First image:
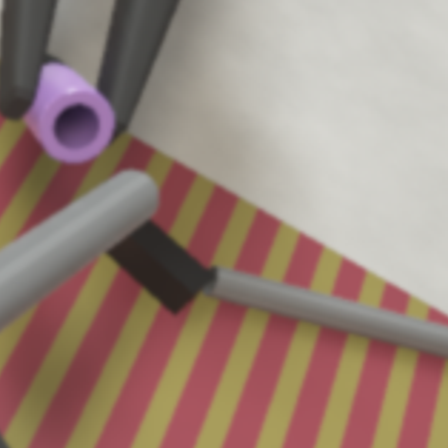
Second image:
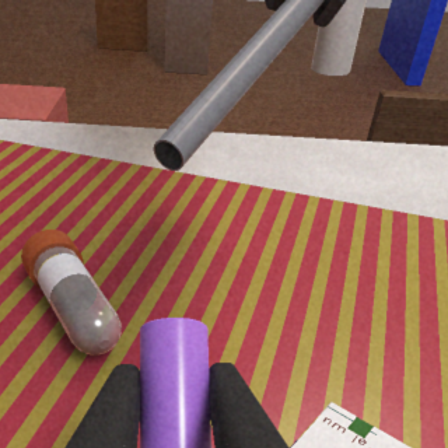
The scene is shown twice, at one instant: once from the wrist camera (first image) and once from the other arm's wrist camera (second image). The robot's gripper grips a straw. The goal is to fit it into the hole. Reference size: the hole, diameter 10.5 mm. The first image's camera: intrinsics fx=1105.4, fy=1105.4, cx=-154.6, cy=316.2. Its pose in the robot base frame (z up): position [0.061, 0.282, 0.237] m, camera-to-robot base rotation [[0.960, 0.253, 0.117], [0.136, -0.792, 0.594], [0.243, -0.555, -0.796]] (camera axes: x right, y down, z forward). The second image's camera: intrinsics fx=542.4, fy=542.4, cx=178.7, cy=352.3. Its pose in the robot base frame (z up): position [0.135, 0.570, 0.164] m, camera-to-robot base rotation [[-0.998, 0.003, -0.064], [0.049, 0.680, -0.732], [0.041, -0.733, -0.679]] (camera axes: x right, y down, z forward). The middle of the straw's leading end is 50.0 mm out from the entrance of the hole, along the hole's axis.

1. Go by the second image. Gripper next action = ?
Tilt the straw's back end 32° left and 14° toward the camera, pivoting on its tip. Move the straw 0.6 mm right and 1.3 mm toward the camera. Then push it straight in.
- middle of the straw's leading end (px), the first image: (132, 196)
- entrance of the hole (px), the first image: (76, 126)
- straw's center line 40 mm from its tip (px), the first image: (37, 263)
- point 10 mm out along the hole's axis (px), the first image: (86, 137)
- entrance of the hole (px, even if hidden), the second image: (173, 328)
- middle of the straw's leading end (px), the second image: (168, 155)
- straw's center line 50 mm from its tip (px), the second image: (251, 61)
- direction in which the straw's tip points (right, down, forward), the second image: [-0.51, 0.74, -0.43]
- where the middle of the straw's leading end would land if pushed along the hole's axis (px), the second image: (171, 330)
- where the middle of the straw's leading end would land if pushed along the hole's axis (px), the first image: (76, 132)
